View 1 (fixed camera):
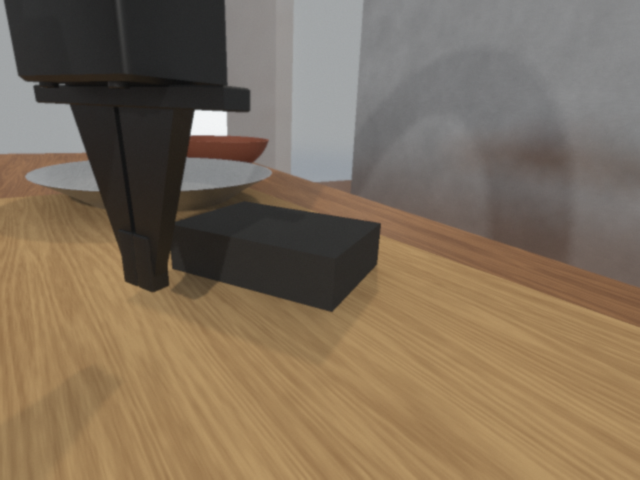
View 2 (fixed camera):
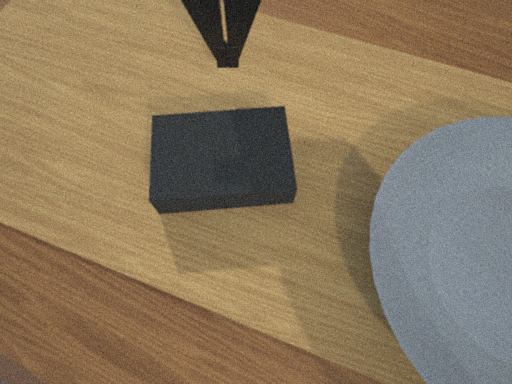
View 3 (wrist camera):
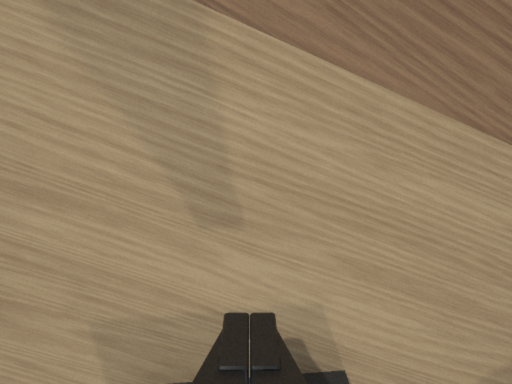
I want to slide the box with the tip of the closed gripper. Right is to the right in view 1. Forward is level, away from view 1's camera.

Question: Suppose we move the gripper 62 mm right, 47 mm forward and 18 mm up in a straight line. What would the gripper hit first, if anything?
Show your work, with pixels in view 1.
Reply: Path of the gripper's tip: (147, 284) to (323, 210)
Height above the table: 18 mm to 36 mm
Nothing is in the way.
Answer: Nothing
